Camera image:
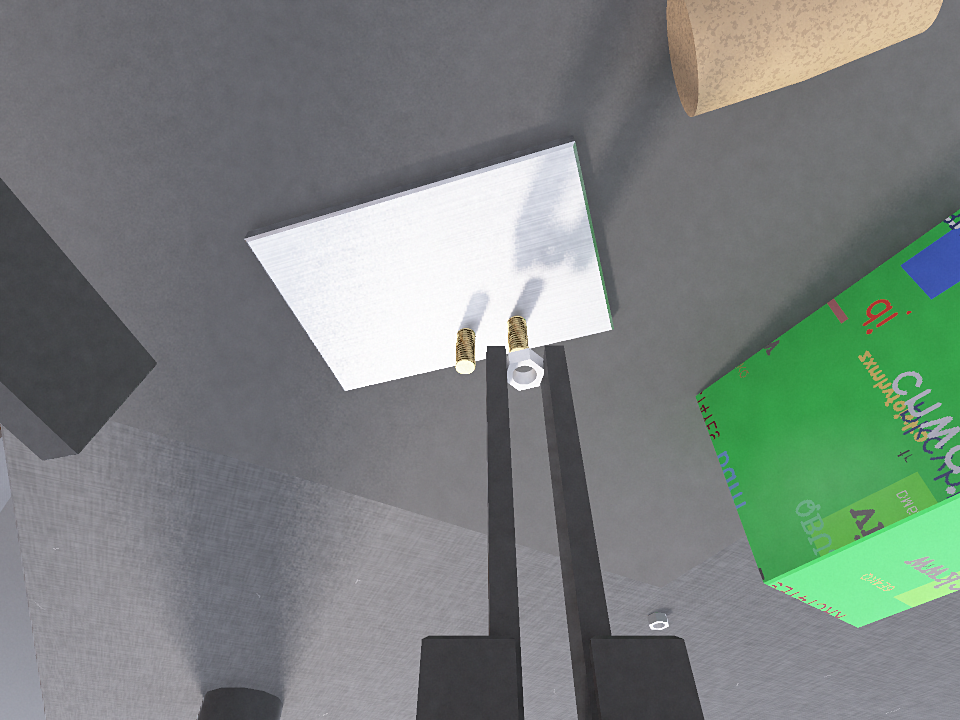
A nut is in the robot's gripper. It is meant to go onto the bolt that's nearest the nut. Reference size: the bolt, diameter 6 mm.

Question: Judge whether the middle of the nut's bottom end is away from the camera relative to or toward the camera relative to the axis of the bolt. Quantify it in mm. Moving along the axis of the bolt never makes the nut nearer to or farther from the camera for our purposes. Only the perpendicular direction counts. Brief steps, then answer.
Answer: Leading end at [523, 363], bolt at [518, 355]
Gap along the axis ≈ 6.3 mm
Pushed straight on, it lands at [522, 347]
Its miss has a component of 7.1 px toward the camera
Scale that way ≈ 2.67 px/mm
Offset = 7.1 / 2.67 = 2.7 mm
Final answer: Toward, 2.7 mm

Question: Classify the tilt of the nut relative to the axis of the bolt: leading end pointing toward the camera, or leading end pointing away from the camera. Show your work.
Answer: If it were straight, the nut would be seen about 43° from end-on
It's seen about 39° from end-on
Its rear end leans 43 - 39 = 4° toward the camera, so its leading end points away from the camera
Final answer: Away

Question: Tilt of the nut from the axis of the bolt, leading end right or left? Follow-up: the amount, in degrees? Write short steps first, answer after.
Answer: Leading end at [523, 363]
10 mm back along its center line: [525, 387]
If it were straight, that would be at [525, 389]
The difference has a component of 0.2 px right
At about 3.9 px/mm, that's 0.2 / 3.9 = 0.1 mm
Its rear end leans asin(0.1 / 10) = 1° that way, so its leading end points left
Final answer: Left, 1°

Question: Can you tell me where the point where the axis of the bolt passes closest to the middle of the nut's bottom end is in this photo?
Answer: [520, 370]

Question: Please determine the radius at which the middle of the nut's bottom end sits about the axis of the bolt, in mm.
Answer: 2.9 mm
